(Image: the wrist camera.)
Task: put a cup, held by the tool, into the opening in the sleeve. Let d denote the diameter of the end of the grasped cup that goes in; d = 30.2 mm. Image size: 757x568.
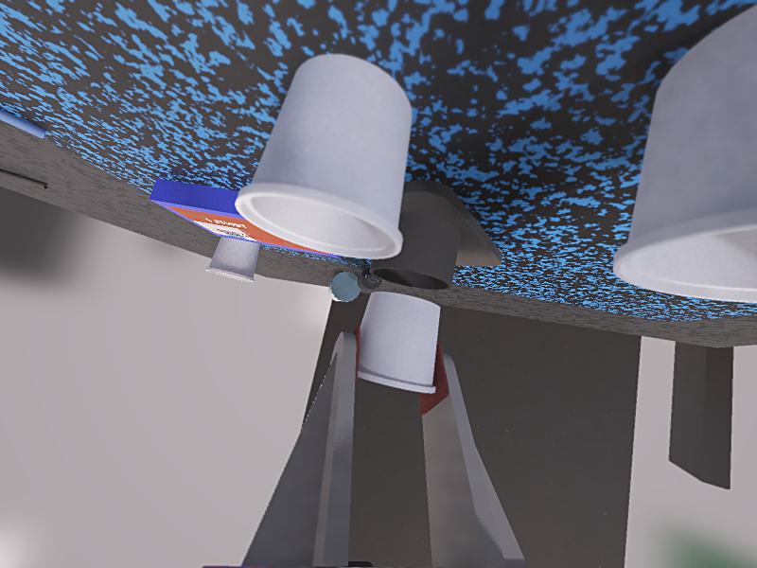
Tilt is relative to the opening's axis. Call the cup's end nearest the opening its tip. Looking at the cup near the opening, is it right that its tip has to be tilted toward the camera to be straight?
Yes

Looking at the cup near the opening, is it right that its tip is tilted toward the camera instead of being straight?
No

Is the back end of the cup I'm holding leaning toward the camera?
Yes.
